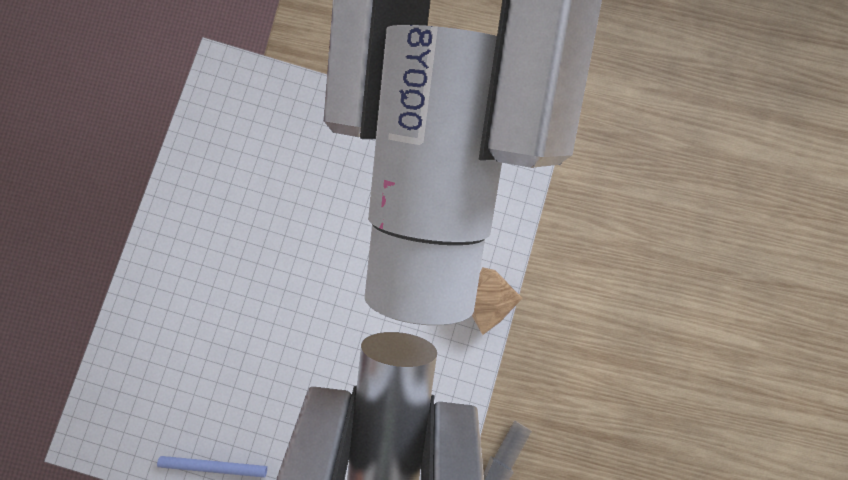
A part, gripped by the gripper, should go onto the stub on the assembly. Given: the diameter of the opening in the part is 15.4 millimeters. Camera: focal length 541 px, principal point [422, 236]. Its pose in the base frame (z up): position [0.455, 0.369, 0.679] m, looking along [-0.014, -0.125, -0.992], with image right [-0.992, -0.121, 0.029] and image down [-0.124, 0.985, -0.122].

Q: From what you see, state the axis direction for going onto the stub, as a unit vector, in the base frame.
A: [0.00, 0.93, -0.36]
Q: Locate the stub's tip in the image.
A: [399, 348]
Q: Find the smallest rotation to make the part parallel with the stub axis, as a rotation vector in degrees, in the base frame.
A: [0, 0, 0]
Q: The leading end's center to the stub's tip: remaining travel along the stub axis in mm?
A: 11.9 mm
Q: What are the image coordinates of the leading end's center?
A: [419, 303]
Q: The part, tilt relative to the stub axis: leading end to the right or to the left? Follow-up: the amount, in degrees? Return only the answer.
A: 0 deg
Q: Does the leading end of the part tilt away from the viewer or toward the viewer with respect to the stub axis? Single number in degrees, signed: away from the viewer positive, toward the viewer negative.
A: 0
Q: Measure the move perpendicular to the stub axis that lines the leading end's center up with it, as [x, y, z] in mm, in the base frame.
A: [2.6, -1.9, -5.0]
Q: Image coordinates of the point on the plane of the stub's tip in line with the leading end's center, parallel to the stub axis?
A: [411, 362]
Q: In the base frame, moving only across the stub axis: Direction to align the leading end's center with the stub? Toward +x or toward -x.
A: +x
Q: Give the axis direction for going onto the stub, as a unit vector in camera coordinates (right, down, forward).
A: [-0.12, 0.96, 0.24]
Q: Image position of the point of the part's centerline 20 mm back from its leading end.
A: [433, 195]
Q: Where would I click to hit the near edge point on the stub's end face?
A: [396, 366]
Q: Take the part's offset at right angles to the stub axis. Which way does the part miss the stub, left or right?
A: right
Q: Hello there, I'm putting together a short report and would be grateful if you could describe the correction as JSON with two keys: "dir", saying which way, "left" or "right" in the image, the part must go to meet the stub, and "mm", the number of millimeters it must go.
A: {"dir": "left", "mm": 2.6}
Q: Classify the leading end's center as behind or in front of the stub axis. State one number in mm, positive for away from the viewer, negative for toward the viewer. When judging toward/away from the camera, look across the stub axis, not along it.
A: -5.3
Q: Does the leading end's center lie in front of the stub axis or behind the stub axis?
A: In front
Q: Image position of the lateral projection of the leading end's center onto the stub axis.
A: [406, 291]
